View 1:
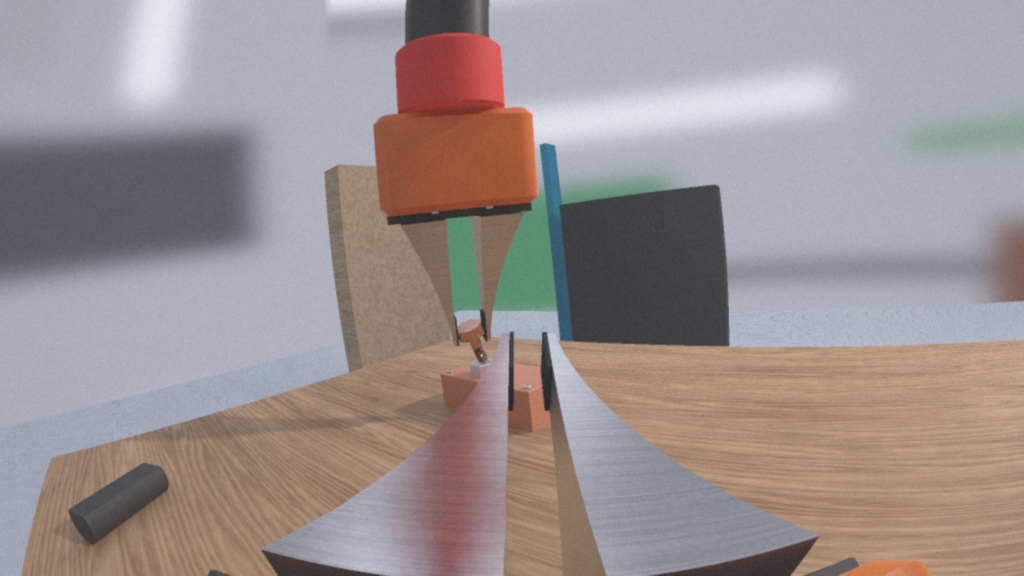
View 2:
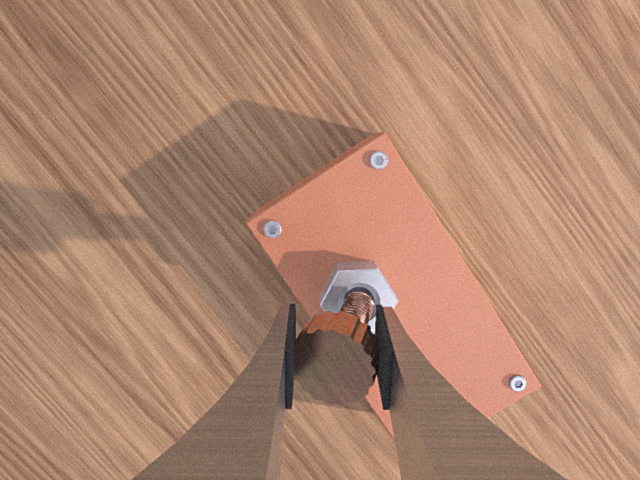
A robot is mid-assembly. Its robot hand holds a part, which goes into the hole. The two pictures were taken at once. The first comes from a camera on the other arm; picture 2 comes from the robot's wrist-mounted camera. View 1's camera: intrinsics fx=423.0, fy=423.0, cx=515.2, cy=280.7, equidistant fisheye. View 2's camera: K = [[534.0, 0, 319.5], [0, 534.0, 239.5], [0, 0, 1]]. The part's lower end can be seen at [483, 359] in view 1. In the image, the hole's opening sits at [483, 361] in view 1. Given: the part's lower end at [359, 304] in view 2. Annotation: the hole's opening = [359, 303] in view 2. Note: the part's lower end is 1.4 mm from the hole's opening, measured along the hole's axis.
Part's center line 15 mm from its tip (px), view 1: [475, 342]
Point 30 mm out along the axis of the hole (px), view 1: [478, 321]
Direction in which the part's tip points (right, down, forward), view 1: [0.32, 0.89, 0.34]
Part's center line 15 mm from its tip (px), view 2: [346, 334]
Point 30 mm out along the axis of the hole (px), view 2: [370, 345]
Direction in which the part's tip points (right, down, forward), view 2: [0.28, -0.36, 0.89]
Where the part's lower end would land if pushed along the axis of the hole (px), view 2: [359, 303]
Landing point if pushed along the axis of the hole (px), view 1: [483, 361]
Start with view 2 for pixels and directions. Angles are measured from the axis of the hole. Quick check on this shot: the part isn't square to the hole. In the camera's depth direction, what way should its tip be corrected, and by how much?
Away from the camera, 7°
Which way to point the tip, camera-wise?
Away from the camera.
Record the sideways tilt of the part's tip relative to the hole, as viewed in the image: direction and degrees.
Right, 19°
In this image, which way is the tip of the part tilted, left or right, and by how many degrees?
Right, 19 degrees
